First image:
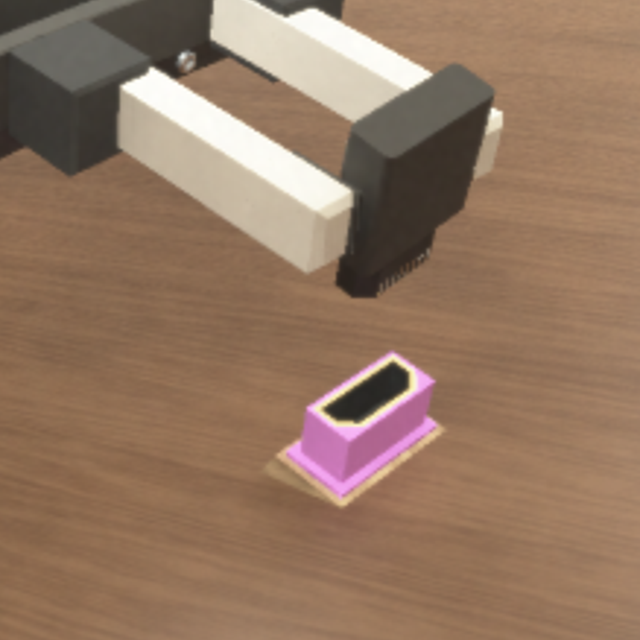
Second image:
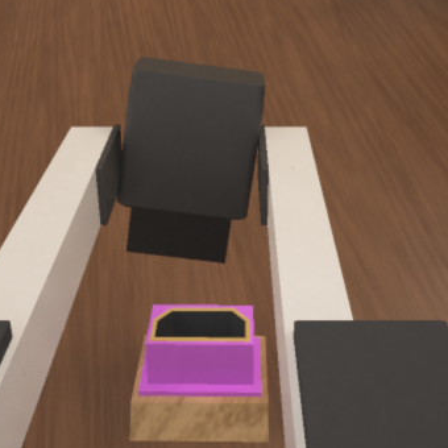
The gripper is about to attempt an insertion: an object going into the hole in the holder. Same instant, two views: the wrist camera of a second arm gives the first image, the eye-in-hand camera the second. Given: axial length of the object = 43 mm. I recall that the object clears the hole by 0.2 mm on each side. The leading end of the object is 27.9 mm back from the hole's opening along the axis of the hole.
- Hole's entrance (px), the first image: (371, 394)
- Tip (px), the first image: (387, 267)
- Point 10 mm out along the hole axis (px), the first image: (378, 359)
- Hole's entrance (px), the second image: (201, 324)
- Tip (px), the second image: (177, 247)
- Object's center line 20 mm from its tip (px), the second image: (187, 168)
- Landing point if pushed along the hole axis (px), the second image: (180, 342)
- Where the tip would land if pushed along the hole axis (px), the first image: (367, 370)
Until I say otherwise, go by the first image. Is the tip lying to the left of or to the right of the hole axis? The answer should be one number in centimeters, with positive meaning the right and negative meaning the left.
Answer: -0.2
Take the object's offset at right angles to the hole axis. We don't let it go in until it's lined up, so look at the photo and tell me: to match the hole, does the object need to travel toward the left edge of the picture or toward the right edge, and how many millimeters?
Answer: Toward the right edge, 2 mm
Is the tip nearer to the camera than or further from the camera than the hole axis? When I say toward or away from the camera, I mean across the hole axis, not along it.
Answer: Further
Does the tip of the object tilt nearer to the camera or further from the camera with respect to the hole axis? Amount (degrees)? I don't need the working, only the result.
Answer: Further, 10°
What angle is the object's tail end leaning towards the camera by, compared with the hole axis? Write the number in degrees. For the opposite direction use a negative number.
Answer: 10
